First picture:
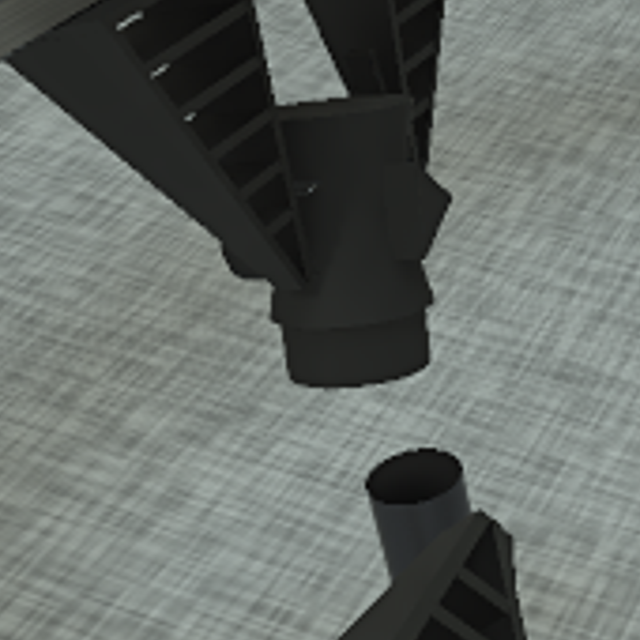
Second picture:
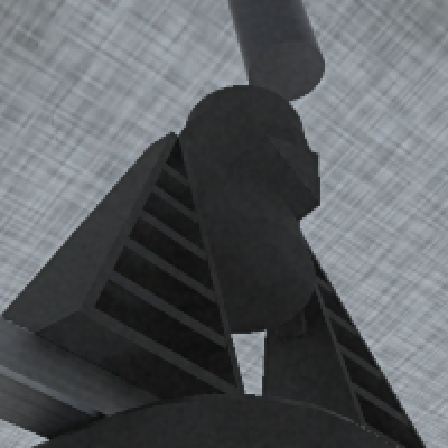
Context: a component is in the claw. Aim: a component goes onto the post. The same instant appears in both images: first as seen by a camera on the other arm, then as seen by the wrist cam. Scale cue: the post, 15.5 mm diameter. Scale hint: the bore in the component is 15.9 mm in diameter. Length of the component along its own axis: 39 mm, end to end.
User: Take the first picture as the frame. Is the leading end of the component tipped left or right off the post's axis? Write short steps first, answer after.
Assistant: Leading end at (359, 368)
30 mm back along its center line: (334, 169)
If it were straight, that would be at (314, 187)
The difference has a component of 24.2 px right
At about 6.89 px/mm, that's 24.2 / 6.89 = 3.5 mm
Its back end leans asin(3.5 / 30) = 7° that way, so its leading end points left
Answer: Left
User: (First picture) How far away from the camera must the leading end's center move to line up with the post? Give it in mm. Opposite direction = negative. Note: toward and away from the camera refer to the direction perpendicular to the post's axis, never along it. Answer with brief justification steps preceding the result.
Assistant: The first picture: leading end at (359, 368), post at (413, 476)
The second picture: leading end at (243, 135), post at (286, 72)
Let g be the gap along the axis, d the offset away from the first picture's camera, and s the offset to the right in the first picture
s ≈ -4.1 mm
In the first picture it looks 18.0 mm out along the axis: 0.84 g + 0.54 d + 0.01 s = 18.0
In the second picture it looks -11.0 mm across the axis (right is positive): -0.88 d + 0.48 s = -11.0
Solving: g = 14.9 mm, d = 10.3 mm
Answer: -10.3
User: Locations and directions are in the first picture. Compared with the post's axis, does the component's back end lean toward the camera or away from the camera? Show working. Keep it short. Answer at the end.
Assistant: If it were straight, the component would be seen about 62° from end-on
It's seen about 76° from end-on
Its back end leans 76 - 62 = 14° away from the camera, so its leading end points toward the camera
Answer: Away
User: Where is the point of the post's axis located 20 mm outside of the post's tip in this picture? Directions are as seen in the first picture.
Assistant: (387, 364)
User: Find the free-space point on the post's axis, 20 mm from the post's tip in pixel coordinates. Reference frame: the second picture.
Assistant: (308, 141)
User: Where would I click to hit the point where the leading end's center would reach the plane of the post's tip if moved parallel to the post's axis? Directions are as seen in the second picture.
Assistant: (231, 85)
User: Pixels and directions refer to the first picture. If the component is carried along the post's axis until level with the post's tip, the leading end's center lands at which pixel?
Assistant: (380, 448)
